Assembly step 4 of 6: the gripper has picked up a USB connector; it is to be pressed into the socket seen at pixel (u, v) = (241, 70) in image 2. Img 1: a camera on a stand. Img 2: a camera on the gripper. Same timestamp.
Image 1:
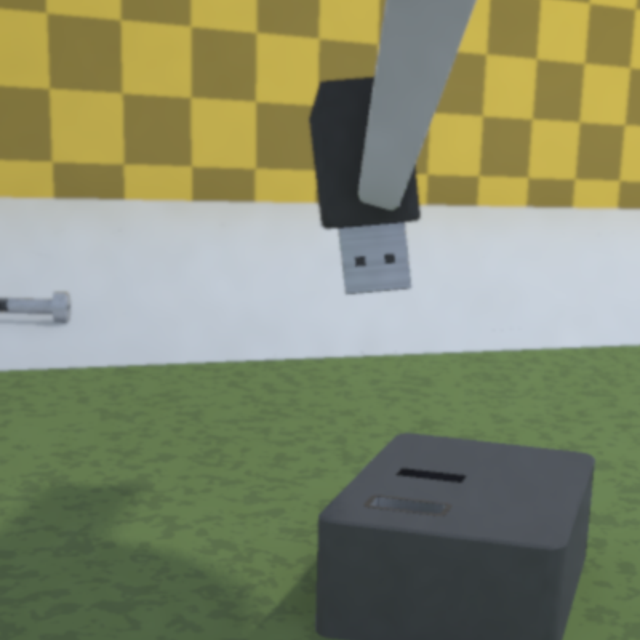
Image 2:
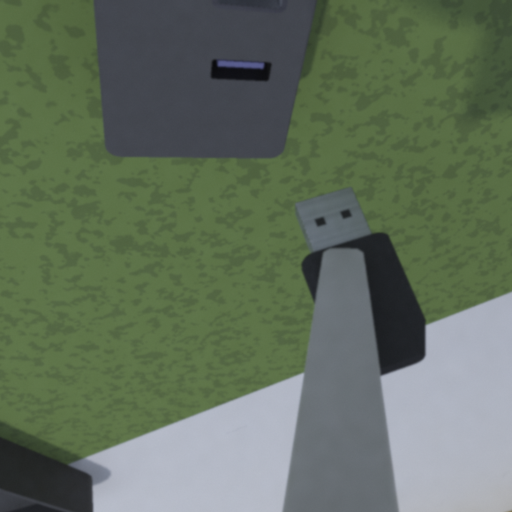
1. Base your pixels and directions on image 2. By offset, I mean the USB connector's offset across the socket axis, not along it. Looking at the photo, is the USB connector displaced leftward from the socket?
No
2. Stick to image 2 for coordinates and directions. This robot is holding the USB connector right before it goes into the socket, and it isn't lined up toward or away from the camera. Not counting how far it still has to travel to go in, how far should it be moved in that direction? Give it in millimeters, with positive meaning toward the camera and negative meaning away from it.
+6.9 mm
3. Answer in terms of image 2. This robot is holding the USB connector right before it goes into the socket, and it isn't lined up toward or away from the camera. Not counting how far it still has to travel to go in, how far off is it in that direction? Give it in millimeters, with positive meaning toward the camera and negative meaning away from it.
-6.9 mm
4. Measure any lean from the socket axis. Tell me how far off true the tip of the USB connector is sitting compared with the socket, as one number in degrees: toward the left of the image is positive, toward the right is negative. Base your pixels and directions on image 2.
8°
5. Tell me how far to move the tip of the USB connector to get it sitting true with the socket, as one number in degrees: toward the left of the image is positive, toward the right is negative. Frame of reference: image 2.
-8°
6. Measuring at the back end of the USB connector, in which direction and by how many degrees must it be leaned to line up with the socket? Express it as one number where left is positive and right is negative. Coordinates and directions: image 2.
+8°
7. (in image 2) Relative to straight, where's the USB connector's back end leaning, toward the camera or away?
It's leaning away from the camera.
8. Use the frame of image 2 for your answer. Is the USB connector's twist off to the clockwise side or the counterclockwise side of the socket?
counterclockwise
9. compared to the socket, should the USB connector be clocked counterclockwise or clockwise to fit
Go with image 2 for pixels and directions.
clockwise
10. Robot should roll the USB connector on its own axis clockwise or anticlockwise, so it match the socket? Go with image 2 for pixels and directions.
clockwise
